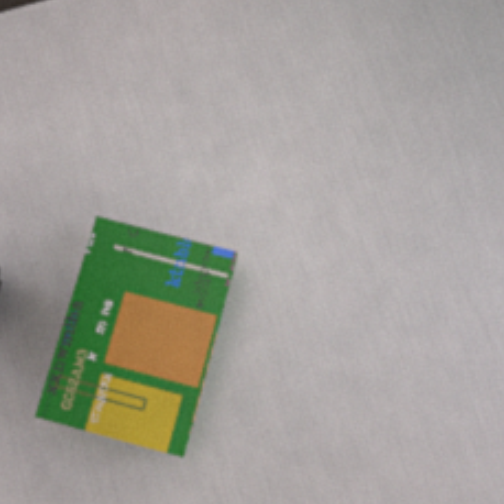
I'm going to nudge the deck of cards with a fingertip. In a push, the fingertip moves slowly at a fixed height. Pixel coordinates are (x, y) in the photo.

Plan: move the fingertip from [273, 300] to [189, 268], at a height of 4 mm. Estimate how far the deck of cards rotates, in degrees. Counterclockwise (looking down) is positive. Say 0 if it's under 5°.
27
